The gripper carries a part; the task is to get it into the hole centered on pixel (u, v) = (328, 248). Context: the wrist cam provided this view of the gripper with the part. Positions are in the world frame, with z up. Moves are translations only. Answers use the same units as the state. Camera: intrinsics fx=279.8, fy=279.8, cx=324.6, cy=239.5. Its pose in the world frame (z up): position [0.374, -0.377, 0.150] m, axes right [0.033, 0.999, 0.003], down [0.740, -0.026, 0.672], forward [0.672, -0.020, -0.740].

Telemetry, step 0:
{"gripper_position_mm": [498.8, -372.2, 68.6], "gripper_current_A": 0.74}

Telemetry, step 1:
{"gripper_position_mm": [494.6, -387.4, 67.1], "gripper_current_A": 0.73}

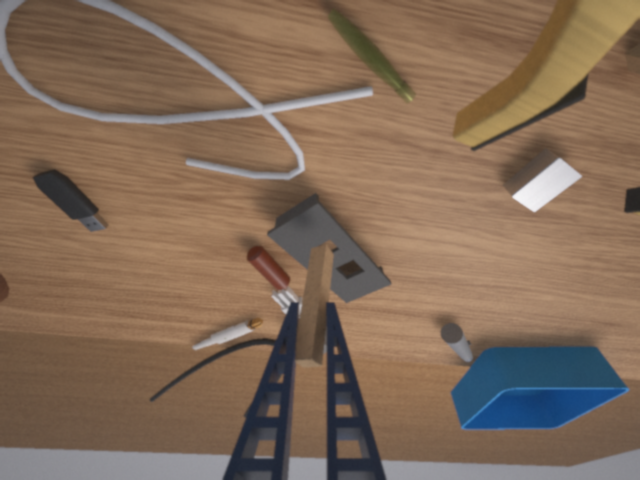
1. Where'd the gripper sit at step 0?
[498.8, -372.2, 68.6]
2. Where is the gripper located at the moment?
[494.6, -387.4, 67.1]
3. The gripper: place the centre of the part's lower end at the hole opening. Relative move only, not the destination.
[11.7, 3.1, -14.3]
